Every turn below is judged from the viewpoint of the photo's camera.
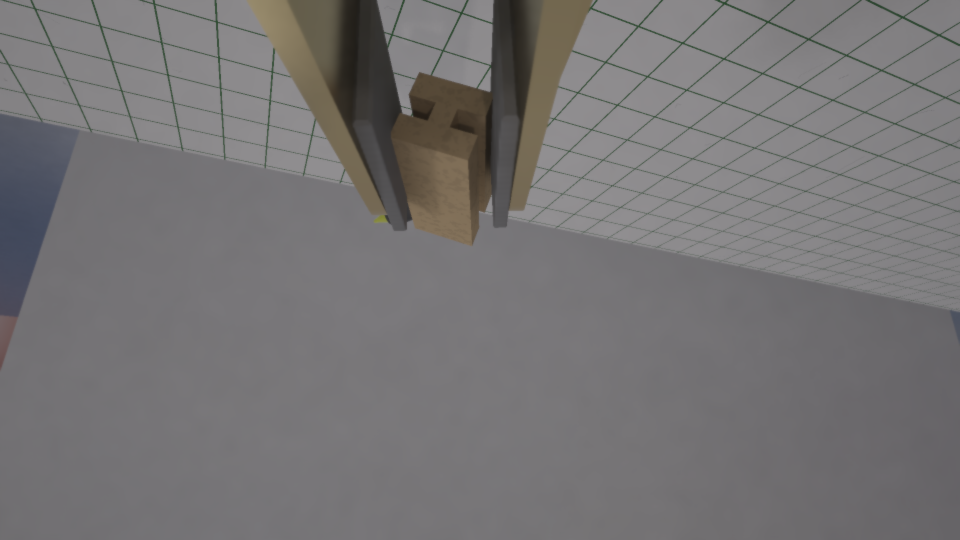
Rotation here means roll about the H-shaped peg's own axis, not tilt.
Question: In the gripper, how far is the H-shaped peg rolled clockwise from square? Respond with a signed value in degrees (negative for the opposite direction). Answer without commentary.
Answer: +21
